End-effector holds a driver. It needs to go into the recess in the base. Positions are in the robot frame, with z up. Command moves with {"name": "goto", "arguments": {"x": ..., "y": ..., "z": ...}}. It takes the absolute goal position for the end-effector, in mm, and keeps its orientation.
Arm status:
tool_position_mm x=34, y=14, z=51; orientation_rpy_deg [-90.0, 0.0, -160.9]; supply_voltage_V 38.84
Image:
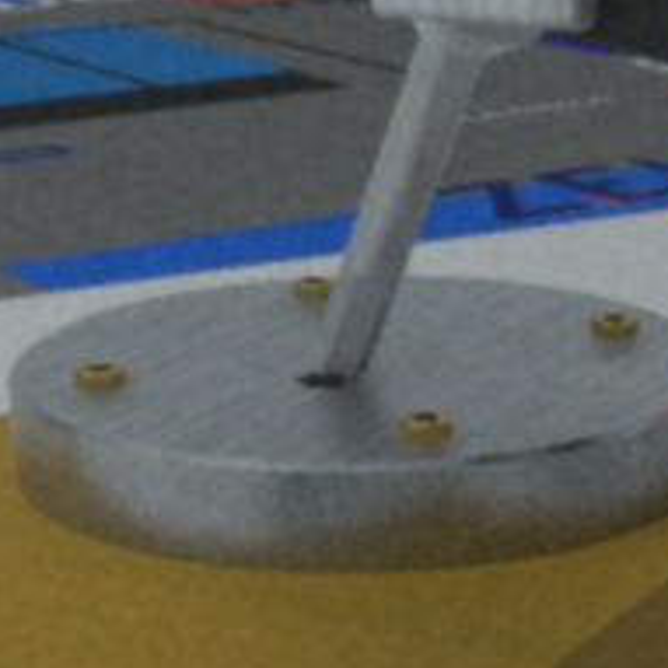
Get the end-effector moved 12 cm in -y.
{"name": "goto", "arguments": {"x": 34, "y": -106, "z": 51}}
